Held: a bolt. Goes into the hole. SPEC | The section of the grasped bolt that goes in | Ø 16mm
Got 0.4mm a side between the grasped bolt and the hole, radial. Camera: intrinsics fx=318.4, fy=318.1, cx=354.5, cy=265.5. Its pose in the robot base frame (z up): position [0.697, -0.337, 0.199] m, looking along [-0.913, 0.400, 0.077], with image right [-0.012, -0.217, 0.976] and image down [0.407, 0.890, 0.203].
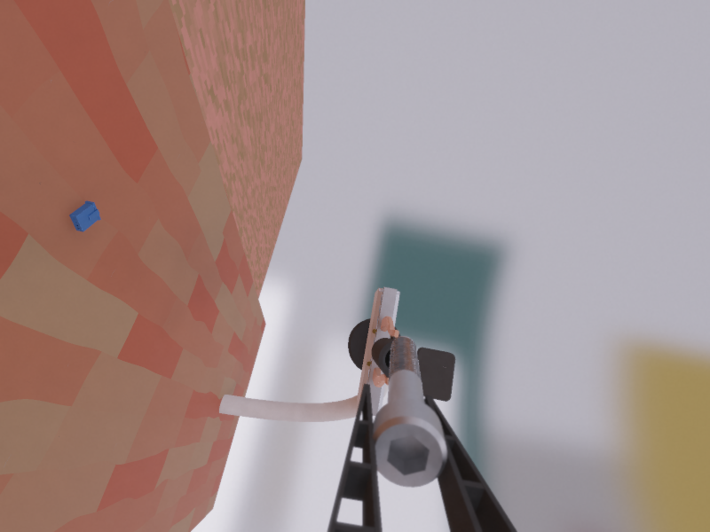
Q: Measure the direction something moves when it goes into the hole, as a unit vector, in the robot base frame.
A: [-0.82, 0.57, 0.10]
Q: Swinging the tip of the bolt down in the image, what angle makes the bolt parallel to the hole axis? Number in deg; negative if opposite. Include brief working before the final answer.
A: Tip at (403, 347)
50 mm back along its center line: (405, 384)
If it were straight, that would be at (421, 354)
The difference has a component of 31.3 px down in the image
At about 2.21 px/mm, that's 31.3 / 2.21 = 14.2 mm
Its tail end leans asin(14.2 / 50) = 16° that way, so its tip points up in the image
=> 16
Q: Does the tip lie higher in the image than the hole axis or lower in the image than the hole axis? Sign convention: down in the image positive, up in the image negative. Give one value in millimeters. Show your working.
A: Tip at (403, 347), hole at (397, 360)
Gap along the axis ≈ 23.9 mm
Pushed straight in, it lands at (397, 345)
Its miss has a component of 14.7 px up in the image
Scale that way ≈ 1.48 px/mm
Offset = 14.7 / 1.48 = 9.9 mm
=> -9.9
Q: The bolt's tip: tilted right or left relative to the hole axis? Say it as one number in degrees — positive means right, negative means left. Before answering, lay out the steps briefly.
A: Tip at (403, 347)
50 mm back along its center line: (405, 384)
If it were straight, that would be at (421, 354)
The difference has a component of 16.2 px left
At about 2.11 px/mm, that's 16.2 / 2.11 = 7.7 mm
Its tail end leans asin(7.7 / 50) = 9° that way, so its tip points right
=> 9
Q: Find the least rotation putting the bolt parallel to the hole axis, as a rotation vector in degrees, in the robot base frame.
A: [-5, -4, -18]
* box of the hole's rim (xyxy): [385, 347, 409, 372]
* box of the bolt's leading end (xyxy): [391, 336, 415, 358]
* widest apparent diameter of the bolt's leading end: 23 px
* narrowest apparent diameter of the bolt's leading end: 22 px
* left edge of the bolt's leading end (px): (391, 347)
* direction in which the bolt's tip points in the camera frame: [0.14, -0.10, 0.99]
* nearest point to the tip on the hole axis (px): (403, 364)
